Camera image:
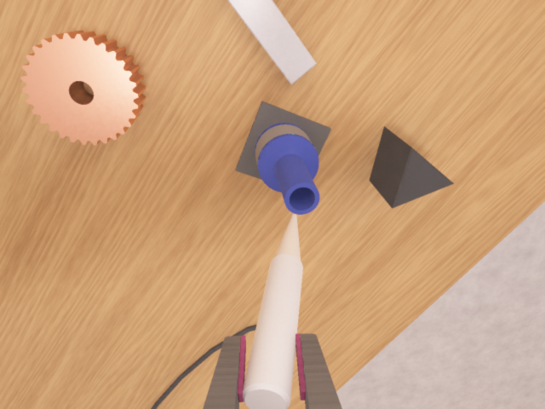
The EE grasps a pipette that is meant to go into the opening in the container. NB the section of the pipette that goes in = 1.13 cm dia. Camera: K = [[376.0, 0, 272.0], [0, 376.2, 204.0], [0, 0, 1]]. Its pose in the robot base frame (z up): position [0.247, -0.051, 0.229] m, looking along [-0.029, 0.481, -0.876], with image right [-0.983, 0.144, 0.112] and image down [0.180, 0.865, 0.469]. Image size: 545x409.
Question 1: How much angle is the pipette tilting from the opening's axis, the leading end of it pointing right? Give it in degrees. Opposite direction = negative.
14
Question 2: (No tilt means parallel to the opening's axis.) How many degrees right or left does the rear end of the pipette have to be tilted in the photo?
14° right.
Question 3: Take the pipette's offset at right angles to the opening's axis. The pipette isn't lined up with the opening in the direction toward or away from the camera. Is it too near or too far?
Too far
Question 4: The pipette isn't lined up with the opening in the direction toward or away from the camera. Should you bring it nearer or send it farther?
Nearer
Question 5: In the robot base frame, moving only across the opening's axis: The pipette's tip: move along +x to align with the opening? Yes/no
no
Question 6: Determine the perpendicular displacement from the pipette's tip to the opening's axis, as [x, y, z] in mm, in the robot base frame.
[-5.3, -5.8, 0.0]
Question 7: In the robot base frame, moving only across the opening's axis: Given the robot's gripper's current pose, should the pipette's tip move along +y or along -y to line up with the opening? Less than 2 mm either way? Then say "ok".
-y
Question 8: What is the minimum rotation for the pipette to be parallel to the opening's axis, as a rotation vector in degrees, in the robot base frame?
[0, -14, 0]
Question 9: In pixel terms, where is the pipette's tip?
(294, 216)
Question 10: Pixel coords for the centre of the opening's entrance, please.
(302, 199)
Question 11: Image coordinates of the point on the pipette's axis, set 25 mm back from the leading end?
(289, 247)
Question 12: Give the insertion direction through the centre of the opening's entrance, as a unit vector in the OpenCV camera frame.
[-0.11, -0.47, 0.88]
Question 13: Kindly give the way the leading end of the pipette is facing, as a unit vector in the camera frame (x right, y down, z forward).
[0.13, -0.49, 0.86]
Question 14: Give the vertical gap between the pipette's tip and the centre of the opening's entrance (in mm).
4.4
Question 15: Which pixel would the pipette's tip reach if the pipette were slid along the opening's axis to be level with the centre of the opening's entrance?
(292, 211)
